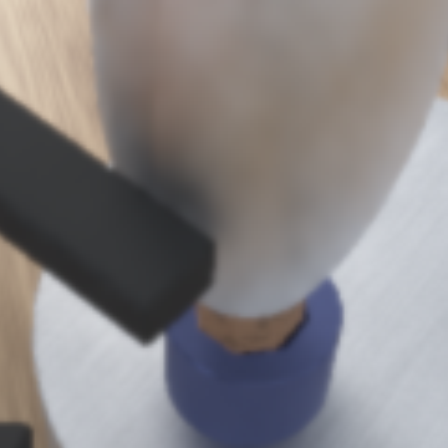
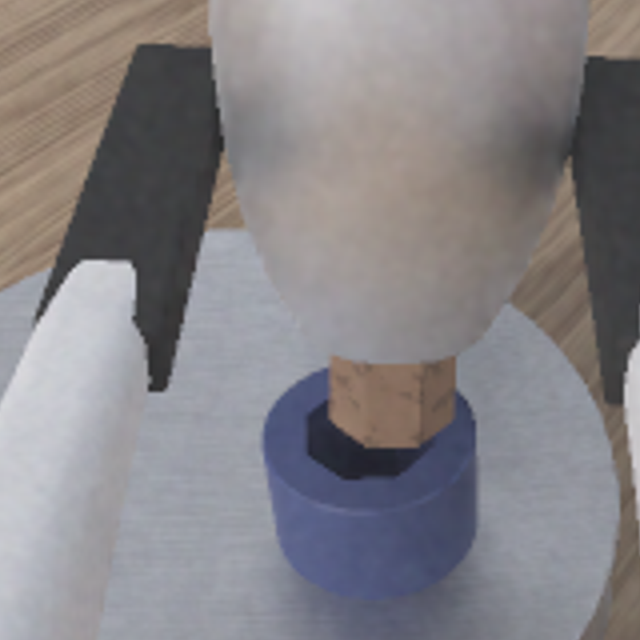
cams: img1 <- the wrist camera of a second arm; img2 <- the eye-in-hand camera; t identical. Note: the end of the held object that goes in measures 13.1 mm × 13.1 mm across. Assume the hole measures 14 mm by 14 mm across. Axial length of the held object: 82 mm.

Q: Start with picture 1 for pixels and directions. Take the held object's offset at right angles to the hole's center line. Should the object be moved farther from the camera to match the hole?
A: Yes
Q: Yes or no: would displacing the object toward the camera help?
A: No
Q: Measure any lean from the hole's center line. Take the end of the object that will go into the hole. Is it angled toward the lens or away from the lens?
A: Away from the lens
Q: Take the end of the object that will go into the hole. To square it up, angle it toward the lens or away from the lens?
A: Toward the lens
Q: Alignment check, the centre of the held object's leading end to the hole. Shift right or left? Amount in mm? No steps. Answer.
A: Right, 0.9 mm
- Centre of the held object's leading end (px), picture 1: [247, 308]
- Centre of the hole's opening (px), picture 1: [254, 307]
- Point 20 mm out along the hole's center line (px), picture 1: [264, 209]
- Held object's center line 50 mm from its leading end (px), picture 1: [274, 23]
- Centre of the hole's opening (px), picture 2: [368, 431]
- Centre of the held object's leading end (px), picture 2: [391, 407]
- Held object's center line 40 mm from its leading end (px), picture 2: [397, 100]
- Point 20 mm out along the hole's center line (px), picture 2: [357, 301]
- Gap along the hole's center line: 3.3 mm
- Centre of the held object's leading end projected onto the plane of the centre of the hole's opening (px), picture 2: [392, 426]
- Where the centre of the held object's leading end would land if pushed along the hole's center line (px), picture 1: [245, 322]
